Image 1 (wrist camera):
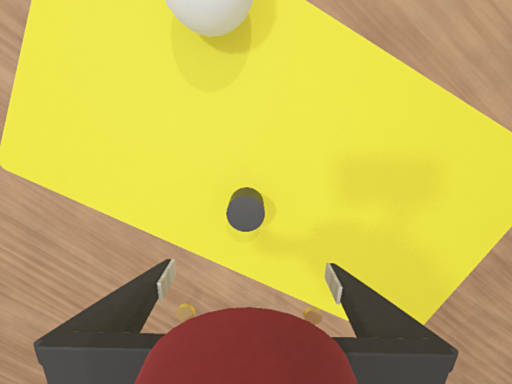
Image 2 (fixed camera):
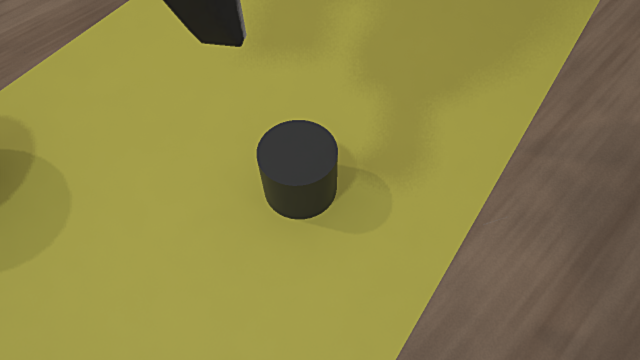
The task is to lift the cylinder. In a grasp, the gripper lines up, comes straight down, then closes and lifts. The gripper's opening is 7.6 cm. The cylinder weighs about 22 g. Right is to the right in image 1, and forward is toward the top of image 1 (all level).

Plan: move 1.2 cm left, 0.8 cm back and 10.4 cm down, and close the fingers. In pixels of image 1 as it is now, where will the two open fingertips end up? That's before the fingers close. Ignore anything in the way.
(199, 209) and (279, 211)

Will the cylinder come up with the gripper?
Yes
